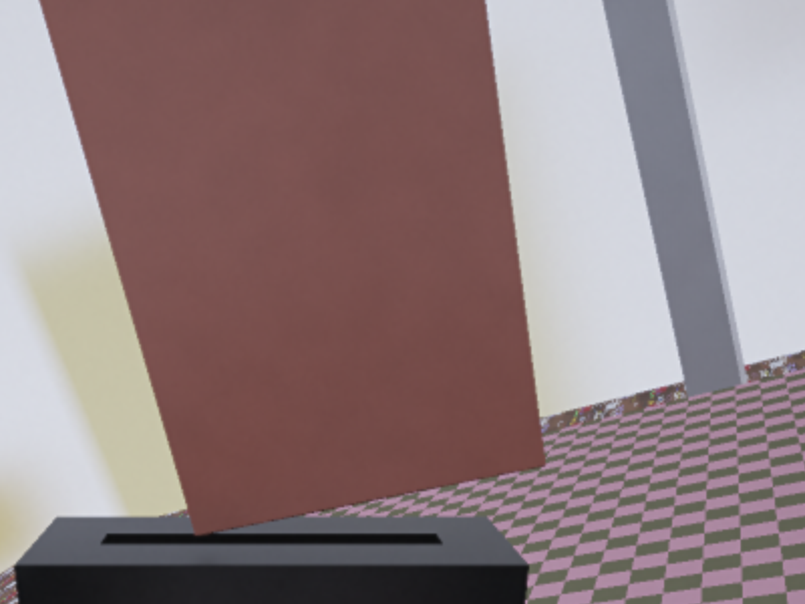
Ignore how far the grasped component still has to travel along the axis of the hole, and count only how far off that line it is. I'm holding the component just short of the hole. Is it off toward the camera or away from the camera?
It's off toward the camera.
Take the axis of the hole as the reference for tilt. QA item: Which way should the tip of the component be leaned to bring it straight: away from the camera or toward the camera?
The tip should be leaned 3.4° toward the camera.
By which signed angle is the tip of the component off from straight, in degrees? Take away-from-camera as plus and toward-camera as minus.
+3.4°
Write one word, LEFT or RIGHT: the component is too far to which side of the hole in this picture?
RIGHT
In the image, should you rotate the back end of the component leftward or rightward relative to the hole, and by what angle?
Rightward, 13.6°
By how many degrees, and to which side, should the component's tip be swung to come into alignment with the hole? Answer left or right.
13.6 degrees, left
